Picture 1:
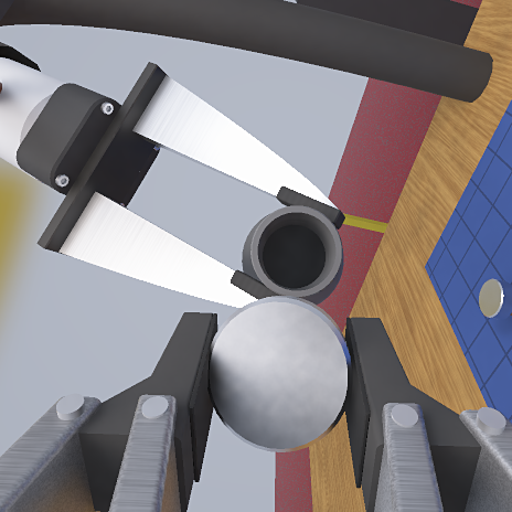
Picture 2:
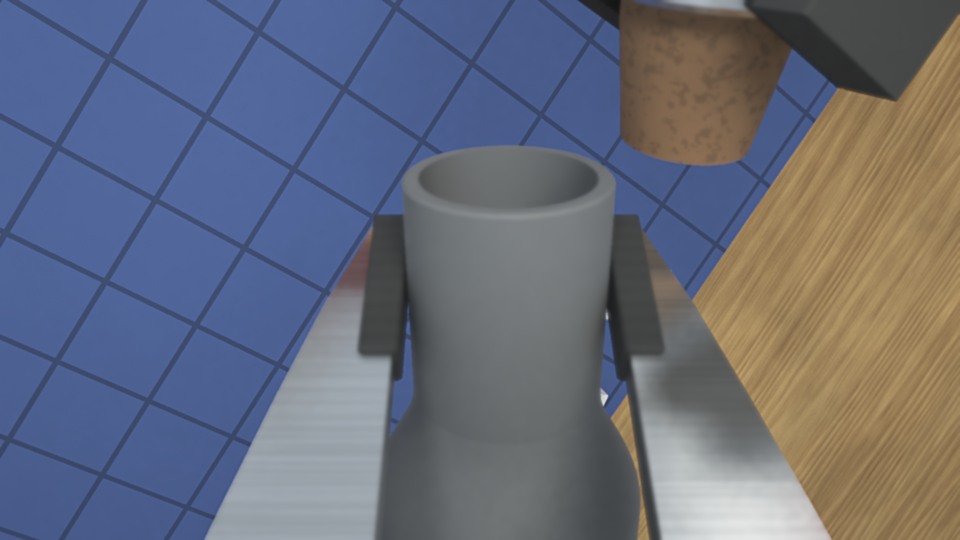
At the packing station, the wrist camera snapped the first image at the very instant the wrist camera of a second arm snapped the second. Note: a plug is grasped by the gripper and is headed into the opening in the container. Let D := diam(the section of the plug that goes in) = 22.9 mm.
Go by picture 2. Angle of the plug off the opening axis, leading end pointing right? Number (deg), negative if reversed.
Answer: -4
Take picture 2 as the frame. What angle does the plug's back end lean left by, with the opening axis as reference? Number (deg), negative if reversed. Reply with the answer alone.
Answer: -4
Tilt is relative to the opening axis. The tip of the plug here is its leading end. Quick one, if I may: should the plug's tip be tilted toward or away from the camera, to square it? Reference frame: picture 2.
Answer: Toward
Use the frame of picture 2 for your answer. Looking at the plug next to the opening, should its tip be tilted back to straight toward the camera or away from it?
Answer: Its tip should be tilted back toward the camera.
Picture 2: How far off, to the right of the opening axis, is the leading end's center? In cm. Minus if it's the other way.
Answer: 2.36
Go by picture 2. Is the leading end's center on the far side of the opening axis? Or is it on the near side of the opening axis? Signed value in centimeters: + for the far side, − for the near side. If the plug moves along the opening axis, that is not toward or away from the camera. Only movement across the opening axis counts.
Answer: 1.59
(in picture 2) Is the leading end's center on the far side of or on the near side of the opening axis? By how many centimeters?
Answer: Far side, 1.59 cm
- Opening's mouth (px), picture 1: [296, 250]
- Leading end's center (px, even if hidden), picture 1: [291, 349]
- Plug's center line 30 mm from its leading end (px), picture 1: [278, 370]
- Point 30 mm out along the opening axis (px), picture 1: [300, 243]
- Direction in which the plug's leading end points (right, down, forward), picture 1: [0.12, 0.17, 0.98]
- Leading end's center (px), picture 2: [683, 139]
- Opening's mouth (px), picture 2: [508, 175]
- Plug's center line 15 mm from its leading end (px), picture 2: [704, 34]
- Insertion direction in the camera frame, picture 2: [0.01, 0.90, 0.44]
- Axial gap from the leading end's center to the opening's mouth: 0.12 cm
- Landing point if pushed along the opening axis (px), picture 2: [682, 147]
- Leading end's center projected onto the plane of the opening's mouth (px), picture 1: [291, 348]
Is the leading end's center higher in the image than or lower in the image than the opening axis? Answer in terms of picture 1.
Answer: Lower
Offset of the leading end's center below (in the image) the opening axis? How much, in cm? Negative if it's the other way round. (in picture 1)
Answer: 2.84
